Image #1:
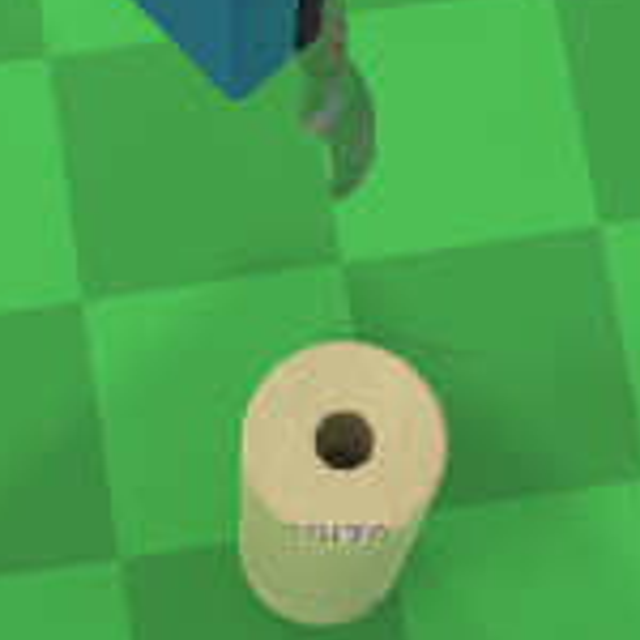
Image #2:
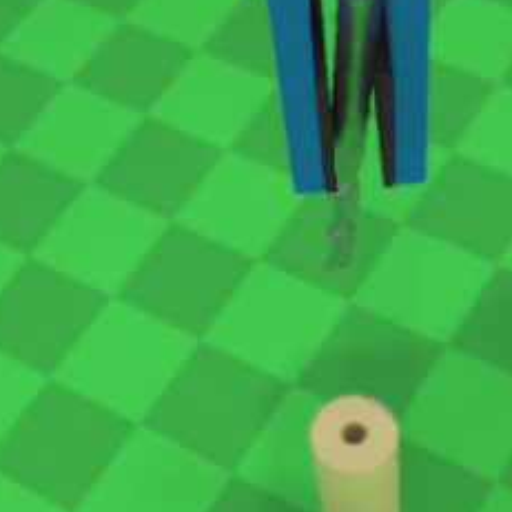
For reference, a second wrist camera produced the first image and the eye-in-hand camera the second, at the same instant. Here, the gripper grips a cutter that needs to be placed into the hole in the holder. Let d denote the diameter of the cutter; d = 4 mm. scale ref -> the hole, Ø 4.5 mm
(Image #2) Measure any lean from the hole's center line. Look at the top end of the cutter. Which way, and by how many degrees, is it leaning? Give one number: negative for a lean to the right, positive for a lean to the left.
-5°

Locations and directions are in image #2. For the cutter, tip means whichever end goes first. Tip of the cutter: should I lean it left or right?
Right.

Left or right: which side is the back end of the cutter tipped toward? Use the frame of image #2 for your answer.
Right

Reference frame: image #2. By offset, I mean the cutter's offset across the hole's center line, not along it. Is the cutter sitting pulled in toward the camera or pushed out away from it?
Pulled in toward the camera, 3 mm.

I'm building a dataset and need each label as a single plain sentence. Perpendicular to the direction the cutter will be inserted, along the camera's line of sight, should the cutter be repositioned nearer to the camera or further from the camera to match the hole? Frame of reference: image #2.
It should be repositioned further from the camera.

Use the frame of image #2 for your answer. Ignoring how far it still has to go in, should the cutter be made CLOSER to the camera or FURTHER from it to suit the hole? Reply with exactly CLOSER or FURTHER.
FURTHER

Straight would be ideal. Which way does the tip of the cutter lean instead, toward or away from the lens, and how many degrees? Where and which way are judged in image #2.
Away from the lens, 10°

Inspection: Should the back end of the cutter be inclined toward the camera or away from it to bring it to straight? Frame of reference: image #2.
The back end should be inclined 10° away from the camera.

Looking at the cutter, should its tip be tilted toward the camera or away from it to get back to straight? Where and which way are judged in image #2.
toward
